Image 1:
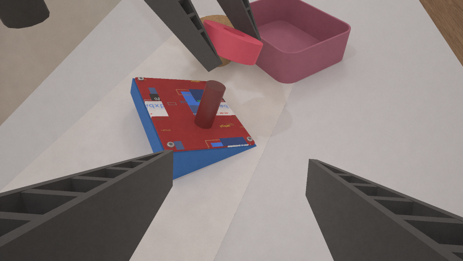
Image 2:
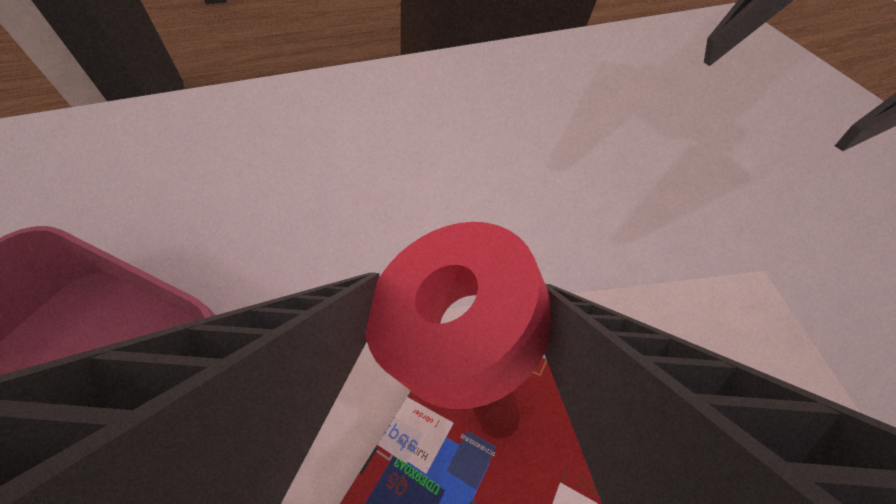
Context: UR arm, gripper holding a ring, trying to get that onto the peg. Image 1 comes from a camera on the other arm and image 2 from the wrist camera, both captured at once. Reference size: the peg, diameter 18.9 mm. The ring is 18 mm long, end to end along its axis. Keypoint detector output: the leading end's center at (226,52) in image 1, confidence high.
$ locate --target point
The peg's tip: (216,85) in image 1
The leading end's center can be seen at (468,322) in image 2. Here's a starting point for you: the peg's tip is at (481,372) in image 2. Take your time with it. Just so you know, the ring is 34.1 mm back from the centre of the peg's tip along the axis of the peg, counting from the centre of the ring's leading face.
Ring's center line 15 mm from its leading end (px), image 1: (233,35)
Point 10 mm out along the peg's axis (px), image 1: (219,76)
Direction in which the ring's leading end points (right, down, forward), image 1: [-0.36, 0.84, 0.41]
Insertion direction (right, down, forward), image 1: [-0.32, 0.76, 0.56]
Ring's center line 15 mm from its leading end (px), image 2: (449,297)
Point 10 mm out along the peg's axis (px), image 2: (476,359)
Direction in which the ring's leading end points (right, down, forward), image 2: [0.40, 0.61, 0.69]
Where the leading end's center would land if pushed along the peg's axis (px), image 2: (486,371)
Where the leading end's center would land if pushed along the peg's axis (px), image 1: (215,86)
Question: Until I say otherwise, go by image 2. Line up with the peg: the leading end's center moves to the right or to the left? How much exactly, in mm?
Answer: Left, 1.6 mm
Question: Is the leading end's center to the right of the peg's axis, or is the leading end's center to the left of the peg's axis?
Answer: Right
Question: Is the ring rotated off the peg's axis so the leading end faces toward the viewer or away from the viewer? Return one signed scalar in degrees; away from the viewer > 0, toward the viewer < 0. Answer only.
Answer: 0
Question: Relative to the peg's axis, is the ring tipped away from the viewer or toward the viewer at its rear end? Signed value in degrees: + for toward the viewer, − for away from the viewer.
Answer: 0
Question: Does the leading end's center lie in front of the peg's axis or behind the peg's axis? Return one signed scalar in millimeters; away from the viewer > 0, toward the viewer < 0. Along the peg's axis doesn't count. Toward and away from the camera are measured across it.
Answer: -0.6
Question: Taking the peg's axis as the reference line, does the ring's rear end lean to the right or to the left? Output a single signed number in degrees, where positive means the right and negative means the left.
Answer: -10
